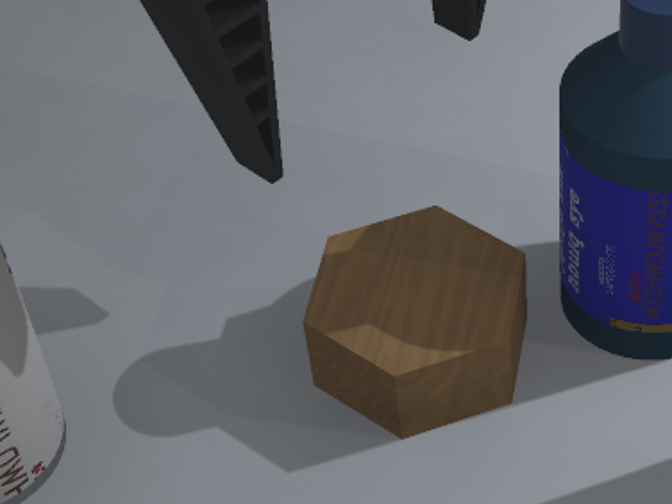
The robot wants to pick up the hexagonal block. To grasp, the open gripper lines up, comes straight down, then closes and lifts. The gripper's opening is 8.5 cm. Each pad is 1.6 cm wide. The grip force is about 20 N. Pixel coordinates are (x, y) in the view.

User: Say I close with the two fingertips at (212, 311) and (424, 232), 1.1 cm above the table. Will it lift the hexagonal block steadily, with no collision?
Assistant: No
